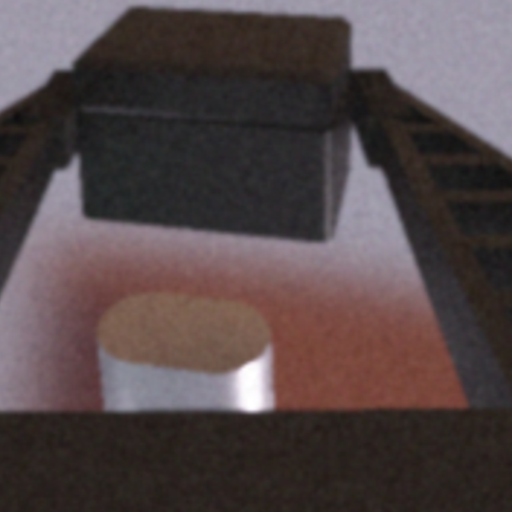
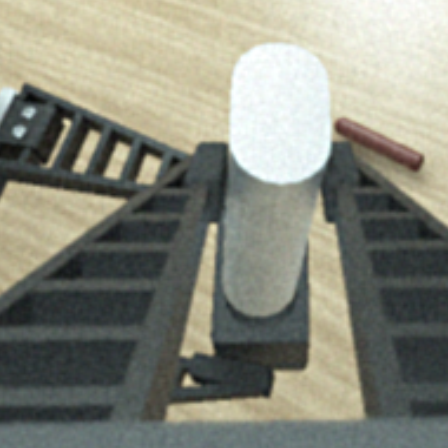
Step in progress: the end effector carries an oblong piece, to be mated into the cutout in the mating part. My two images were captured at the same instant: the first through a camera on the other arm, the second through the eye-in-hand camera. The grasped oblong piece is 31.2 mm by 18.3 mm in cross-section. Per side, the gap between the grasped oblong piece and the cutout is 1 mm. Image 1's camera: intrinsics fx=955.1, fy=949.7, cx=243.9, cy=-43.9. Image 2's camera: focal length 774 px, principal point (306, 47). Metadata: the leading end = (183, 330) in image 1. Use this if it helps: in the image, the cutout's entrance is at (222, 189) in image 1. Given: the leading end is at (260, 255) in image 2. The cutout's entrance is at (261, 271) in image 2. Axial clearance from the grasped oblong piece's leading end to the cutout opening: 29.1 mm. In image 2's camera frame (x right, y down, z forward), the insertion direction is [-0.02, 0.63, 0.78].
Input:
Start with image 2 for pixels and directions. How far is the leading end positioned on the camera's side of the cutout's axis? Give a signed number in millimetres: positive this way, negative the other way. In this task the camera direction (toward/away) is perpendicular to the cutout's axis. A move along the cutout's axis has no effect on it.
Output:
8.0
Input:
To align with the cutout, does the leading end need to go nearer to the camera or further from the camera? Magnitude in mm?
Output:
8.0 mm further
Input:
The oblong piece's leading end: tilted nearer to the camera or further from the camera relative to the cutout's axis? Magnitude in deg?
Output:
0.4° further
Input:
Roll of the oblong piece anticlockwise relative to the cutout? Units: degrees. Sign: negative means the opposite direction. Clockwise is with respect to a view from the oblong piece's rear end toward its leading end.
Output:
0.0
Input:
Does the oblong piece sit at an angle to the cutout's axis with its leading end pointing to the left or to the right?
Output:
Left
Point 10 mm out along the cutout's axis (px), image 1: (224, 242)
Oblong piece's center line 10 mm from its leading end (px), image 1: (186, 375)
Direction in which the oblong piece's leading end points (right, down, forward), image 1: [-0.03, -0.94, -0.34]
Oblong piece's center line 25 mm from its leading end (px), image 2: (266, 209)
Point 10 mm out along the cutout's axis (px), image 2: (260, 256)
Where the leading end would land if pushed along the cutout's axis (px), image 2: (262, 298)
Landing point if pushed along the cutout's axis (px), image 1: (177, 183)
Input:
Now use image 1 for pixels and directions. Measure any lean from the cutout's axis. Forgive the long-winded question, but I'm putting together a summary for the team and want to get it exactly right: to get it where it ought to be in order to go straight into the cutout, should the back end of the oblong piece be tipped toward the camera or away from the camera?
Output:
Toward
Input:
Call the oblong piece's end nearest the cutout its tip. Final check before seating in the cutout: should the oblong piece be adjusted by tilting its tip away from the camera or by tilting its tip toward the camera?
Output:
It should be adjusted by tilting its tip 4.6° away from the camera.
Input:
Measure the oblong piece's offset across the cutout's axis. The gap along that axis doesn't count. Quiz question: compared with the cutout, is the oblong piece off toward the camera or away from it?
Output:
Away from it
